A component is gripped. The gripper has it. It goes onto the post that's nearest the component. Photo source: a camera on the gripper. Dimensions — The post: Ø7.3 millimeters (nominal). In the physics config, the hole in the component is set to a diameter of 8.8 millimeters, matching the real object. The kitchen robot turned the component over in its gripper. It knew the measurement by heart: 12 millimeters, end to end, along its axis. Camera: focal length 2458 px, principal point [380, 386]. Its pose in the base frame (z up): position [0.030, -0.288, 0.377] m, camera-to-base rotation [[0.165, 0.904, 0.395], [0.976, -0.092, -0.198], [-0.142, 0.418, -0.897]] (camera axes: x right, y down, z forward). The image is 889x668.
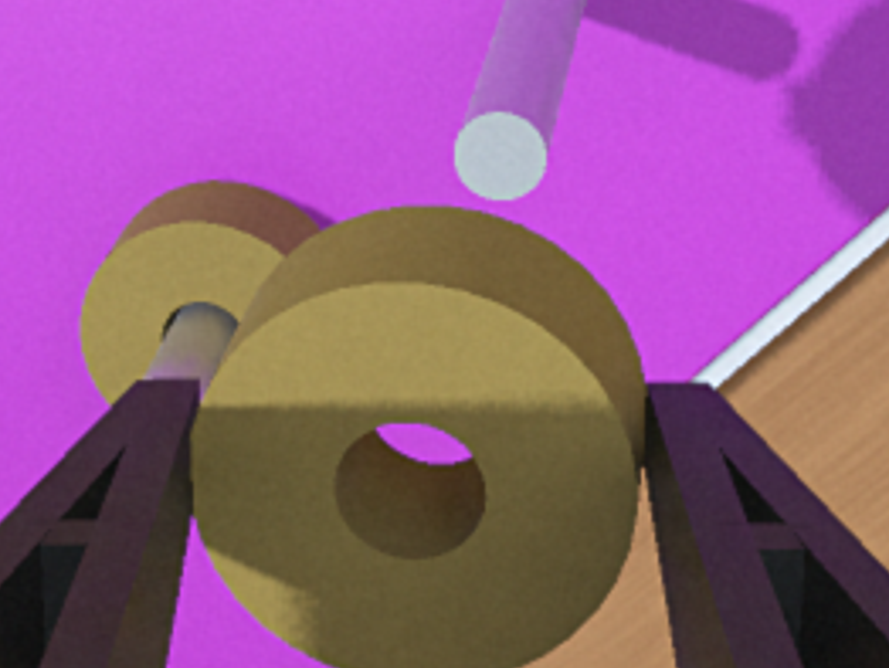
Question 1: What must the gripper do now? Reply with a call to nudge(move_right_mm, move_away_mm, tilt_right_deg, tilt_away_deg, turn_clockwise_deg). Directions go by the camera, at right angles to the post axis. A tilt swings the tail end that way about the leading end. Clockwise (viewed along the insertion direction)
nudge(-0.5, 0.1, 0, 0, 0)
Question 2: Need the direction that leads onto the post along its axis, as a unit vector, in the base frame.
[0.00, 0.00, -1.00]
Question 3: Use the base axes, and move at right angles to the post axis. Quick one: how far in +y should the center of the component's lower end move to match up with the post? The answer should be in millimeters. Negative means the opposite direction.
-0.5
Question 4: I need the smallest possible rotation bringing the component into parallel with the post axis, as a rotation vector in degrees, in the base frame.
[0, 0, 0]
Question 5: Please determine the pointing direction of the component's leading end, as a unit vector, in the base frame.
[0.00, 0.00, -1.00]
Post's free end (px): [500, 156]
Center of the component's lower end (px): [436, 399]
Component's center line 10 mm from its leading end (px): [415, 472]
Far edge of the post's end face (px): [487, 198]
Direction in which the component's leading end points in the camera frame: [0.14, -0.42, 0.90]
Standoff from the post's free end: 44.7 mm
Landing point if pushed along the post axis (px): [506, 156]
